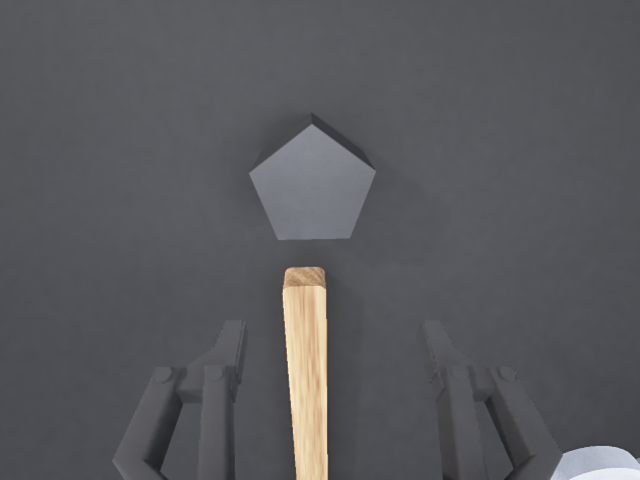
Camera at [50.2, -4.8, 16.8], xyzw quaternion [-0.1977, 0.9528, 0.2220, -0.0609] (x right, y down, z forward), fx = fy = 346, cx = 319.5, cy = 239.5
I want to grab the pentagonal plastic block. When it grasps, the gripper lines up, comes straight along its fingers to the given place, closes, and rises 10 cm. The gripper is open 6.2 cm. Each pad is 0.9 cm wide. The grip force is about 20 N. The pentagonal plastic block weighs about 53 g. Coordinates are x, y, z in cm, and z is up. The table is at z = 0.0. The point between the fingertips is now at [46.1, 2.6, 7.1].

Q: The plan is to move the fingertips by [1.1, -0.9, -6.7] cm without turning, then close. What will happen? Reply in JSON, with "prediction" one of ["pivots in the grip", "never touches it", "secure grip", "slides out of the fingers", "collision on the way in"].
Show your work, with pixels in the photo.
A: Open fingertips: [253, 220] and [373, 222]
Their height above the table: 0.4 cm
Way in: clear.
Between the pads: nothing. They close 0.1 cm to the side of it.
Answer: {"prediction": "never touches it"}

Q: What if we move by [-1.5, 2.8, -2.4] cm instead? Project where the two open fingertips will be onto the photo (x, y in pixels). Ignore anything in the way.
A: [267, 345] and [400, 345]

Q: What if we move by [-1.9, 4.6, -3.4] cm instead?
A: [264, 358] and [385, 358]
